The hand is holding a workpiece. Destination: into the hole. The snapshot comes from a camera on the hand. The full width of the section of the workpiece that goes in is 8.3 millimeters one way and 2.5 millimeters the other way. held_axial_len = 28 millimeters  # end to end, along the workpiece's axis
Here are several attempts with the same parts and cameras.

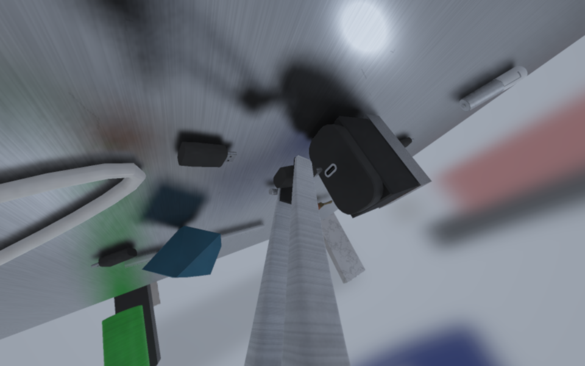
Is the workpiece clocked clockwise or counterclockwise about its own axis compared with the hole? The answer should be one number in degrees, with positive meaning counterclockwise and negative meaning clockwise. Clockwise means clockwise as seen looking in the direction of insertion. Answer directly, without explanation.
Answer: 0
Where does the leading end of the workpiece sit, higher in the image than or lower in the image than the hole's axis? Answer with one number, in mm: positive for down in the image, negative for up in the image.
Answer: 0
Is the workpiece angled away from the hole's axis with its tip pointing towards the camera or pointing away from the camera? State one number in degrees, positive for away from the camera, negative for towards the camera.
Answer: 0
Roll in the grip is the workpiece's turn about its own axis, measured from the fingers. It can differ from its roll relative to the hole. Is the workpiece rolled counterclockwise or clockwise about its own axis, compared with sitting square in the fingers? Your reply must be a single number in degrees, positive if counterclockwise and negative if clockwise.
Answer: 0
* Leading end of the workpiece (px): [318, 172]
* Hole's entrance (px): [330, 170]

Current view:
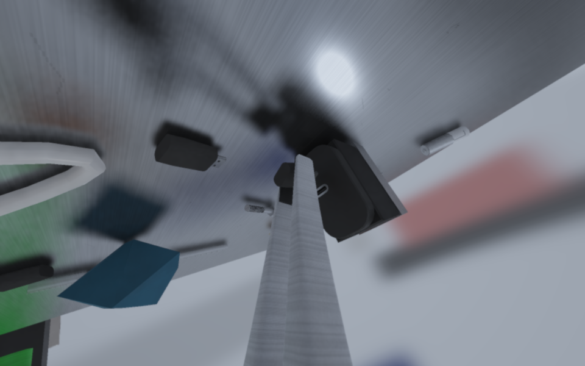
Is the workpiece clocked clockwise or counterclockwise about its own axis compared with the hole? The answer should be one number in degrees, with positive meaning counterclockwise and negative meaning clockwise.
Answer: +15
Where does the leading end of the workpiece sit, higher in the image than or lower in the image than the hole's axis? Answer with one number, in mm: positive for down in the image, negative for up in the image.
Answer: -8
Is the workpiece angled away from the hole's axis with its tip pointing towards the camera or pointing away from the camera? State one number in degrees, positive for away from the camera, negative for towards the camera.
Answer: 0
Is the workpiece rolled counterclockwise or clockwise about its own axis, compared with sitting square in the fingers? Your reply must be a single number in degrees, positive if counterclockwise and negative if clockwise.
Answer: +16
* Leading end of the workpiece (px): [313, 177]
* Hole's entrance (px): [321, 190]

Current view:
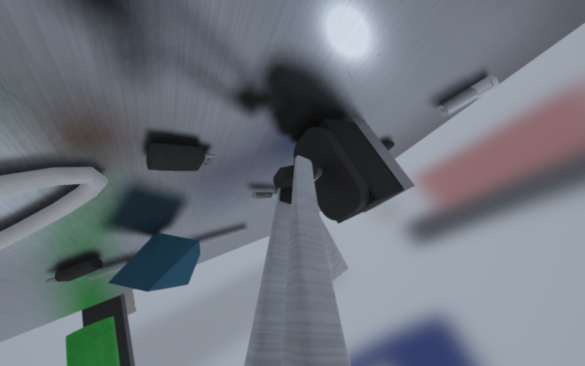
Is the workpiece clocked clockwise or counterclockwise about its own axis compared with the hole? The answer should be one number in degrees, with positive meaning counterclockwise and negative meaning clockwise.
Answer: -1
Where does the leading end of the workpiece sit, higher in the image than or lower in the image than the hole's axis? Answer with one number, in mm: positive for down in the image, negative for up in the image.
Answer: -1
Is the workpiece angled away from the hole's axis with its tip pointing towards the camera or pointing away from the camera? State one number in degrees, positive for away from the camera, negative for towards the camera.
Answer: -4
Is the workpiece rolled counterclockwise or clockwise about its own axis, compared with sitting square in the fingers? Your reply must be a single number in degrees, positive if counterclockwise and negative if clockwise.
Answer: -1
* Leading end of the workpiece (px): [318, 172]
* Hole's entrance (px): [315, 174]

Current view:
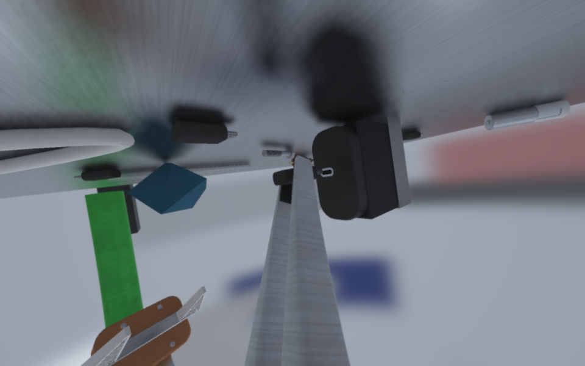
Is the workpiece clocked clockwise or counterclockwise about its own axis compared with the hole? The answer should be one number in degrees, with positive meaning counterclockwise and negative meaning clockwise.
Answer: +3
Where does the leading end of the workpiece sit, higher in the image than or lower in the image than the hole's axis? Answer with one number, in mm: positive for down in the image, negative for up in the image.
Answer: -1
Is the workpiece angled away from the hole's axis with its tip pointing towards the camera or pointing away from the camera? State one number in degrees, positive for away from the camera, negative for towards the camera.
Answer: 0
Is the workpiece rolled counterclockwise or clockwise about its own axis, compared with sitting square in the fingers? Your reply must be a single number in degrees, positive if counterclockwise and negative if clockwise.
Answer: -26
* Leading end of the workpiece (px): [318, 172]
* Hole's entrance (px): [326, 172]

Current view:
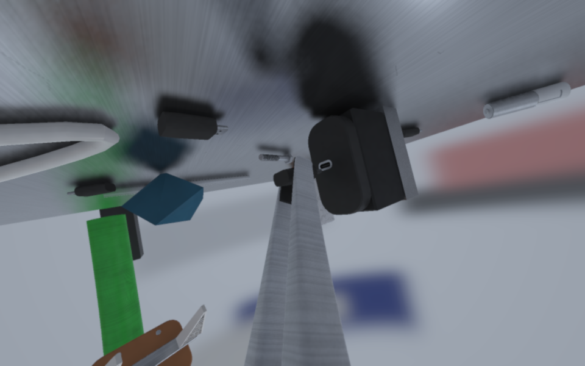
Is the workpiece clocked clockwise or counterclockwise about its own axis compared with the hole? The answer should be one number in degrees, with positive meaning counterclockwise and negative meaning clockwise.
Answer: +3
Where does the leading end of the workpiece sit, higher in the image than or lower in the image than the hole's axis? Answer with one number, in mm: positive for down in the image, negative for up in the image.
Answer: +3
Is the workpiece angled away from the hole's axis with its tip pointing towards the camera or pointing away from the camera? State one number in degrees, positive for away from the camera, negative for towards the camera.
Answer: +4
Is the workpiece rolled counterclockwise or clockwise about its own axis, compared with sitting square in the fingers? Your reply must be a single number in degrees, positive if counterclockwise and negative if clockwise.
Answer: -19
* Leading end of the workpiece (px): [317, 172]
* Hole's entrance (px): [325, 165]

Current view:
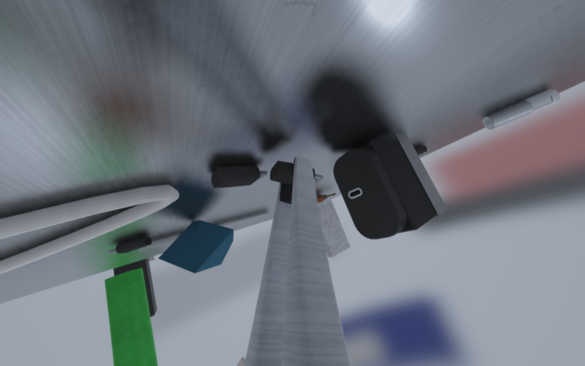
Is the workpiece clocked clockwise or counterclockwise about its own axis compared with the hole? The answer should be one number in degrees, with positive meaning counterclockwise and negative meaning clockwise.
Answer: +2
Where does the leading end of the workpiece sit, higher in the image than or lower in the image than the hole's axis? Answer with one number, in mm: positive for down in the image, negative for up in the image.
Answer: -13
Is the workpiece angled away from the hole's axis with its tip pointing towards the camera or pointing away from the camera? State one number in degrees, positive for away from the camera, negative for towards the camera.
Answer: -9
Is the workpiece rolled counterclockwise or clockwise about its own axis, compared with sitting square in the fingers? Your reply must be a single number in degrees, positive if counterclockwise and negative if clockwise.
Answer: -8
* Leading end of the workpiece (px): [319, 179]
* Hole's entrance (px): [355, 193]

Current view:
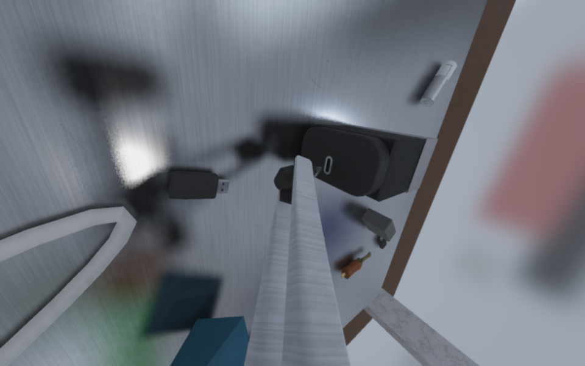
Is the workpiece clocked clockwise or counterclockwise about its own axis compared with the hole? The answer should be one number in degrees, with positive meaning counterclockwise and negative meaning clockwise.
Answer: -31
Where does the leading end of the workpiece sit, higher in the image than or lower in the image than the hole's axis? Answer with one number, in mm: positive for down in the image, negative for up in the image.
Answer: +3
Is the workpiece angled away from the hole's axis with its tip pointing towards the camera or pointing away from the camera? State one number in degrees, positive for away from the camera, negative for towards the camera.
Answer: +2
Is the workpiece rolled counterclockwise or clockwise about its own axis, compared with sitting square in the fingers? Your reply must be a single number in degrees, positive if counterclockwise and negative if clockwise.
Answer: +6
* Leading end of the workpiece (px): [317, 171]
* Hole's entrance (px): [328, 165]

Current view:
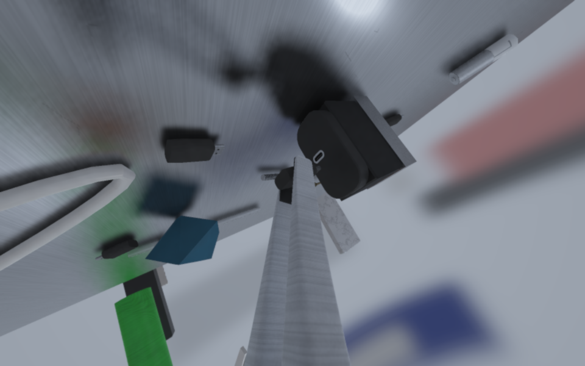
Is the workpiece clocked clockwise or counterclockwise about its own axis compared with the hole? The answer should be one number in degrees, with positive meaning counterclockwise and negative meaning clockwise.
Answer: +2
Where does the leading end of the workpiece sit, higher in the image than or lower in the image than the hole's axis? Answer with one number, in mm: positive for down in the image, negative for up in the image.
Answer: +8
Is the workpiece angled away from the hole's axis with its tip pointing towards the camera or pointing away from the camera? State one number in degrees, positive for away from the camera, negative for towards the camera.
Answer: +5
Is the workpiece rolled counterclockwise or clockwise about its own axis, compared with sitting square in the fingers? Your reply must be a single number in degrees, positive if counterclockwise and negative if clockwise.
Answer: -2
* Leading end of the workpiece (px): [316, 170]
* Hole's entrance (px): [318, 156]
